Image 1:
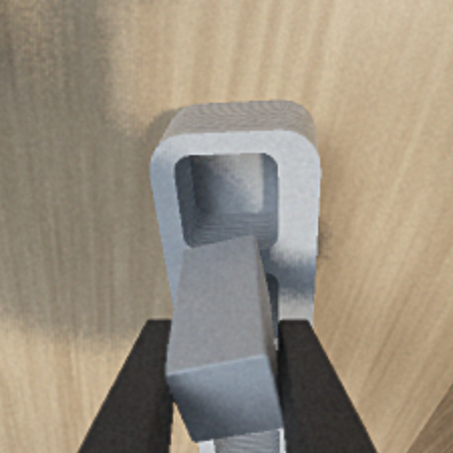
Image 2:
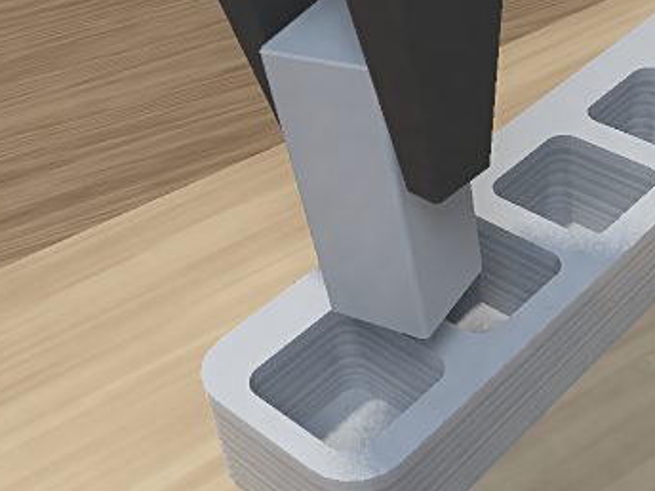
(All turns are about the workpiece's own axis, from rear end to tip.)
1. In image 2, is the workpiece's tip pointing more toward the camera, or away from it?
Away
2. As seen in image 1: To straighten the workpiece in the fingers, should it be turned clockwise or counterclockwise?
Clockwise
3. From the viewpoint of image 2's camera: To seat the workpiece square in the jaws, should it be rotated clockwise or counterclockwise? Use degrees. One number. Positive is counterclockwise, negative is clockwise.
-14
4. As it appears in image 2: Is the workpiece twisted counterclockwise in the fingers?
Yes
